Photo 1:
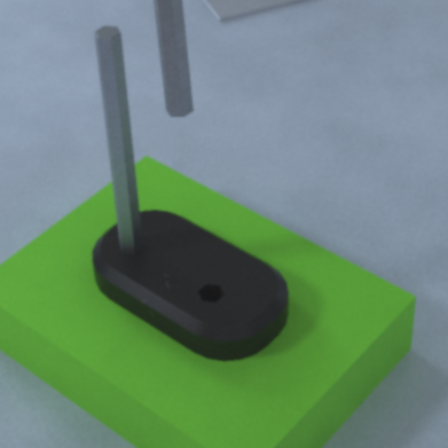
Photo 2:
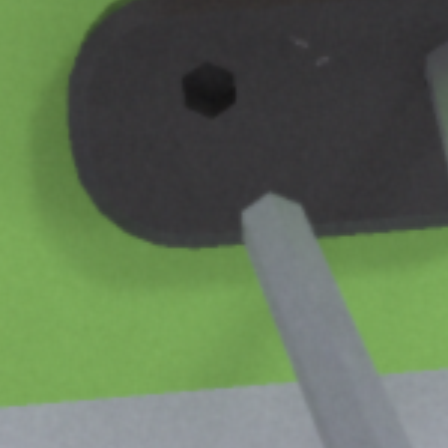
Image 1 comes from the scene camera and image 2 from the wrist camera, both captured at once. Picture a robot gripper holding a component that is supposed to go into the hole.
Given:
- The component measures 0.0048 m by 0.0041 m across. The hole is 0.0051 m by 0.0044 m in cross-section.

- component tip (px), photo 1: [179, 112]
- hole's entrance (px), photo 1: [211, 293]
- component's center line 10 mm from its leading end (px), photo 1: [174, 58]
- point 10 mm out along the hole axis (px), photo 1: [208, 254]
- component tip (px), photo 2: [271, 223]
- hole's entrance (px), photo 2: [209, 90]
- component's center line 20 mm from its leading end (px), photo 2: [320, 338]
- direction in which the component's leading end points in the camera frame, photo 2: [-0.18, -0.29, 0.94]
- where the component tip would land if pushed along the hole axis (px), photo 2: [270, 90]
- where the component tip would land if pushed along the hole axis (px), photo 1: [191, 279]
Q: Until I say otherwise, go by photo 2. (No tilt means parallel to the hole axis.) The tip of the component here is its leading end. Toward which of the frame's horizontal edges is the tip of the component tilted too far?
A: Toward the top edge
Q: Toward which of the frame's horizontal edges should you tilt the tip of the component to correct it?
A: Toward the bottom edge
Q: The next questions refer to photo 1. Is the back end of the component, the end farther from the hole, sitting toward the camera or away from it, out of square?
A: Away from it
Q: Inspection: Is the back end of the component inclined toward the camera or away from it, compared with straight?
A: The back end is inclined 10° away from the camera.
